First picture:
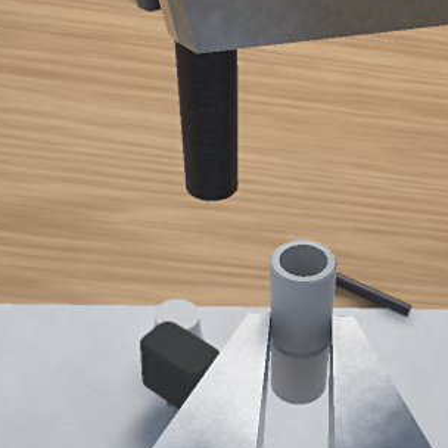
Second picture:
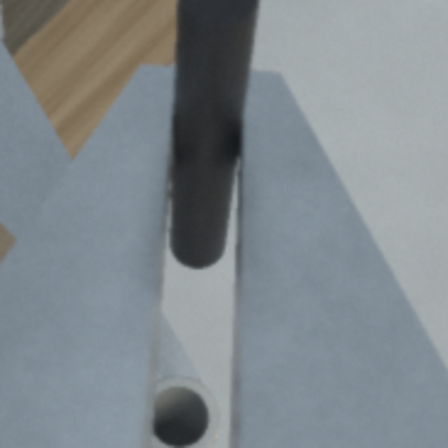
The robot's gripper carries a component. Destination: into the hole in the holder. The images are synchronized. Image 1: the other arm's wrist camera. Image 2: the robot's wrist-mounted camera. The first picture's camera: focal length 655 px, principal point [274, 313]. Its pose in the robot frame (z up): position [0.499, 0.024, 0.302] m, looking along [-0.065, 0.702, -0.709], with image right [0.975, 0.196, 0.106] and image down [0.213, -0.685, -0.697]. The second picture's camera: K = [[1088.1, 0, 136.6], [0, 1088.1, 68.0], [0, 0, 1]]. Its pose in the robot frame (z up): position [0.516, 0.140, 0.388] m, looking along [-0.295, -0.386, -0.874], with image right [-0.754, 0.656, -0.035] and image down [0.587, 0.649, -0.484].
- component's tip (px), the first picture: [212, 185]
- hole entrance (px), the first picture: [303, 260]
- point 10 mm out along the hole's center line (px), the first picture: [305, 216]
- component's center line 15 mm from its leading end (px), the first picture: [208, 91]
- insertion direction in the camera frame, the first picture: [0.00, 0.70, 0.72]
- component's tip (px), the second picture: [197, 242]
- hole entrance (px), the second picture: [178, 416]
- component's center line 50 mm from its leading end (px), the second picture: [215, 34]
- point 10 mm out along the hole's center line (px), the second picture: [182, 395]
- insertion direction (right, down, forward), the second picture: [-0.03, 0.56, 0.83]
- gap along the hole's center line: 22.7 mm
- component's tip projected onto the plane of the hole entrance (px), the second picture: [186, 304]
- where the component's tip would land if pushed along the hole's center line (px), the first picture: [220, 295]
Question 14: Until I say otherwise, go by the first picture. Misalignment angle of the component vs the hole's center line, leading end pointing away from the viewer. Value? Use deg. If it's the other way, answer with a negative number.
+1
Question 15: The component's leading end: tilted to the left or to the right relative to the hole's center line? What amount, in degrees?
left, 2°
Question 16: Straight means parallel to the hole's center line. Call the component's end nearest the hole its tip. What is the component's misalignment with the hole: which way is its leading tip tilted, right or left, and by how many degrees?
Left, 2 degrees
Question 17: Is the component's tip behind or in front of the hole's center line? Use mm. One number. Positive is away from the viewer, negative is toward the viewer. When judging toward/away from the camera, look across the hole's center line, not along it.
-8.9
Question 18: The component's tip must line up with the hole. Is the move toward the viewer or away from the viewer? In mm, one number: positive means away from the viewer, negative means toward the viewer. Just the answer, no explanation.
+8.9
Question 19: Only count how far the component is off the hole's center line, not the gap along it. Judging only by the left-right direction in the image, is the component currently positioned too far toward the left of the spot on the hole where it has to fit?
Yes
